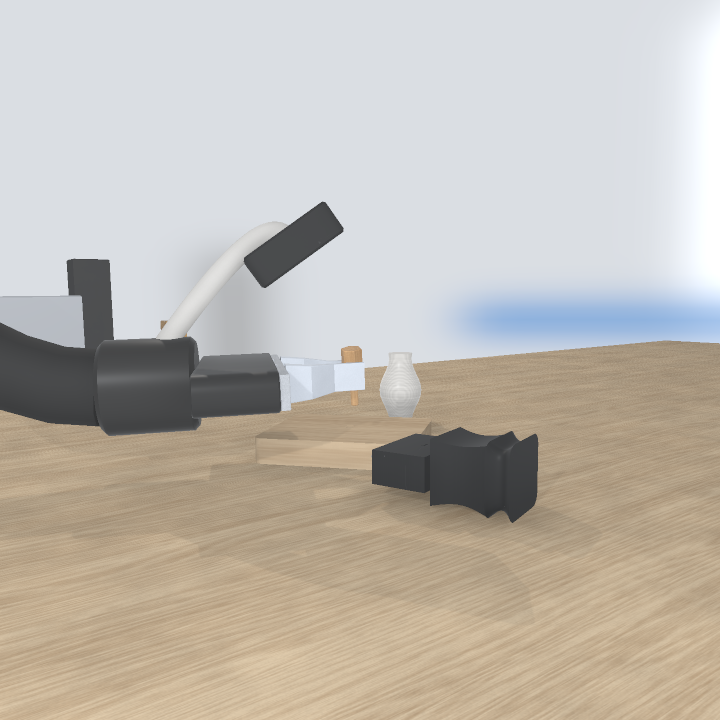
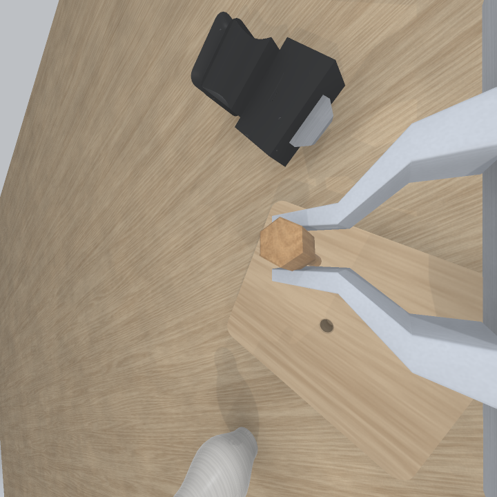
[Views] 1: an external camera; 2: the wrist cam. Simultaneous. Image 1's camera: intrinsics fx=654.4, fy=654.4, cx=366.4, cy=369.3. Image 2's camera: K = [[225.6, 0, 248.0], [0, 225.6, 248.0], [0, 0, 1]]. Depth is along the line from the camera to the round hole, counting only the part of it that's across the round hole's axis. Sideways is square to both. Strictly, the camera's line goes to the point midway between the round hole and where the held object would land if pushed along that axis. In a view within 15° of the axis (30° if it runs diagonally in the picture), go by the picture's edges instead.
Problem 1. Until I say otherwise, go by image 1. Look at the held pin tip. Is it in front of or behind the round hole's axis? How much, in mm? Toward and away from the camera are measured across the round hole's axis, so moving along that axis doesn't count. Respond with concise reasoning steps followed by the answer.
Image 1: tip at (354, 404), round hole at (350, 426)
Image 2: tip at (315, 261), round hole at (326, 326)
Let g be the gap along the axis, d the offset away from image 1's camera, and s the offset to the right in image 1
s ≈ 3.7 mm
In image 1 it looks 15.0 mm out along the axis: 0.98 g + 0.2 d = 15.0
In image 2 it looks -16.0 mm out along the axis: 0.41 g + 0.78 d + 0.47 s = -16.0
Solving: g = 22.3 mm, d = -34.5 mm
Final answer: 34.5 mm in front
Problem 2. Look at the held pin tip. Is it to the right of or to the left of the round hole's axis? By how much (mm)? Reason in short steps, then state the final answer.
Tip at (354, 404), round hole at (350, 426)
Gap along the axis ≈ 22.3 mm
Pushed straight in, it lands at (355, 436)
Its miss has a component of 5.1 px to the right
Scale that way ≈ 1.38 px/mm
Offset = 5.1 / 1.38 = 3.7 mm
Final answer: 3.7 mm right
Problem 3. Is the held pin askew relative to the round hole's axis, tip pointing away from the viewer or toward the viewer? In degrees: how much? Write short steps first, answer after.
If it were straight, the held pin would be seen about 80° from end-on
It's seen about 69° from end-on
Its tail end leans 80 - 69 = 11° toward the viewer, so its tip points away from the viewer
Final answer: 11 degrees away
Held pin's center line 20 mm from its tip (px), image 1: (353, 377)
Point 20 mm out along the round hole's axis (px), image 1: (349, 400)
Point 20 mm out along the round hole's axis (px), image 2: (312, 338)
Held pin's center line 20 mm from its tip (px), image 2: (301, 253)
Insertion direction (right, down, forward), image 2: [0.58, 0.00, 0.82]
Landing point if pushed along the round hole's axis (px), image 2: (329, 259)
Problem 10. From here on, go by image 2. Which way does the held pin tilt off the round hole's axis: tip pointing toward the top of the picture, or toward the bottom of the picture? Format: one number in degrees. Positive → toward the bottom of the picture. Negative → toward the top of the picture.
6
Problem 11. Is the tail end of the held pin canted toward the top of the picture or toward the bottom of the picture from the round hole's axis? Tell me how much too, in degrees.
6 degrees up
